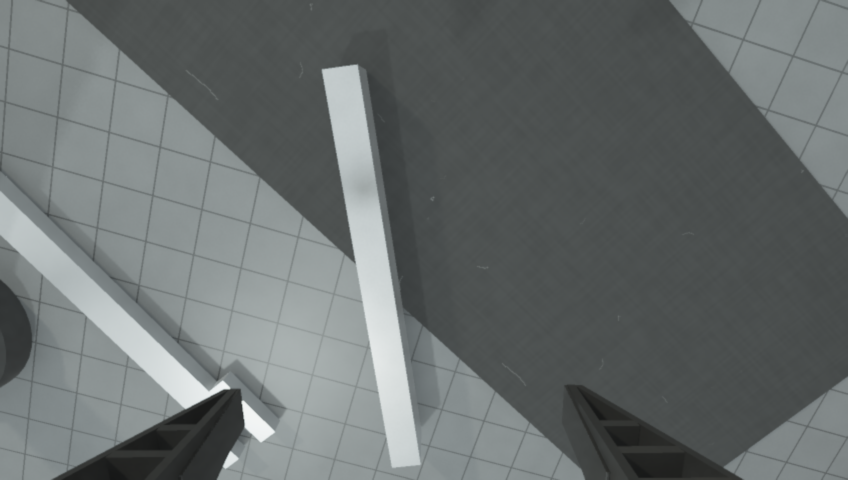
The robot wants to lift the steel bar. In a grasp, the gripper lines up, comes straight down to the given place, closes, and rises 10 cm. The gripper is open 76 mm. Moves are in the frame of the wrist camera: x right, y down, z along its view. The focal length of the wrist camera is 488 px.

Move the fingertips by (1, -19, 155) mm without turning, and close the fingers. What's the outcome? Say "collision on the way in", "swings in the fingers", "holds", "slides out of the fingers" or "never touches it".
holds

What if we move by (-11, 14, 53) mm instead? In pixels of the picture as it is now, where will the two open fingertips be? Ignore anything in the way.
(268, 394) and (487, 392)

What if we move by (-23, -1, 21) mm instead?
(188, 377) and (458, 374)

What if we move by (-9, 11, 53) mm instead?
(274, 387) and (494, 384)

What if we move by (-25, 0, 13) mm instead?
(168, 389) and (453, 386)

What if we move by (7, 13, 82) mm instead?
(335, 369) and (522, 366)

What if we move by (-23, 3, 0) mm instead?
(147, 419) and (466, 415)
